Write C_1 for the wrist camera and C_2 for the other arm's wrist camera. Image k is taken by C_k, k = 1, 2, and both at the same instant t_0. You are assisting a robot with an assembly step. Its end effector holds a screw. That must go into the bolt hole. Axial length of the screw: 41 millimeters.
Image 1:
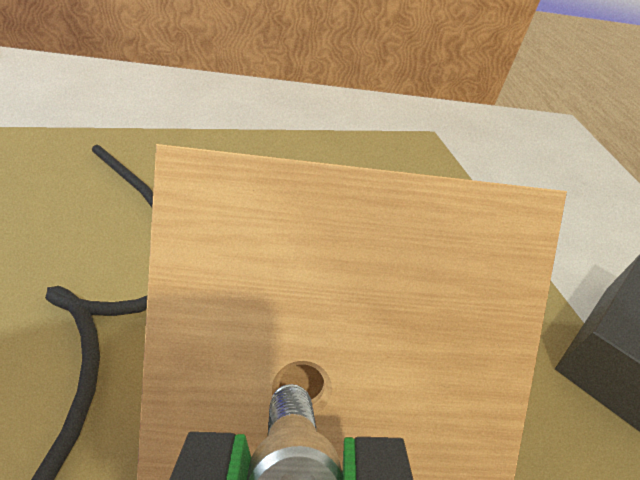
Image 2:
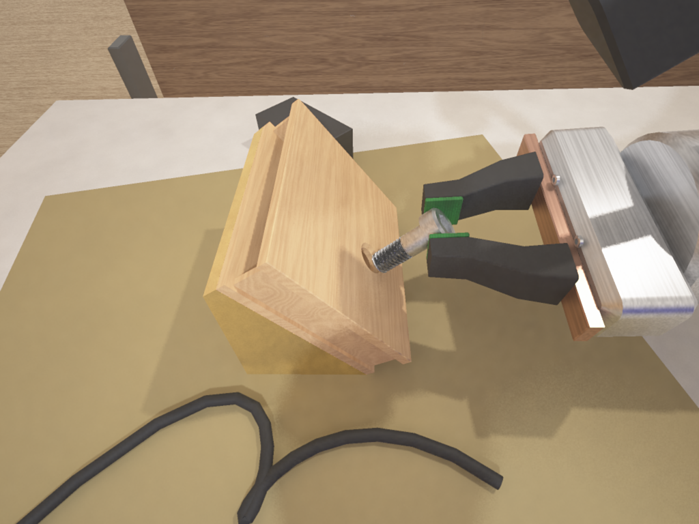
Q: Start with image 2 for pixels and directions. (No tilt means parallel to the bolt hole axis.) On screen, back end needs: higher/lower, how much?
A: Lower, 6°
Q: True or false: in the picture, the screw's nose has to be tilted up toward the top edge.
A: True
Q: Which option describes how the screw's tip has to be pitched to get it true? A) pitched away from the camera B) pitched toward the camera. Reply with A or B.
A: B
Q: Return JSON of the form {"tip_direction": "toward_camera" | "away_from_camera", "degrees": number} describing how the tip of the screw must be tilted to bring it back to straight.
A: {"tip_direction": "toward_camera", "degrees": 3}
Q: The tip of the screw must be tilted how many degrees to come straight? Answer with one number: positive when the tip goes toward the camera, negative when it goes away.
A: +3°
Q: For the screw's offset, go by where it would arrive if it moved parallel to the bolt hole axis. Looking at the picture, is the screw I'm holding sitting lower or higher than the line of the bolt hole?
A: lower
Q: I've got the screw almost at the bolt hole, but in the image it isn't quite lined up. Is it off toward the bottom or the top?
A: bottom
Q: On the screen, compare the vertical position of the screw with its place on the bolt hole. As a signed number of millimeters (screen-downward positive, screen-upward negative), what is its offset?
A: +4.4 mm
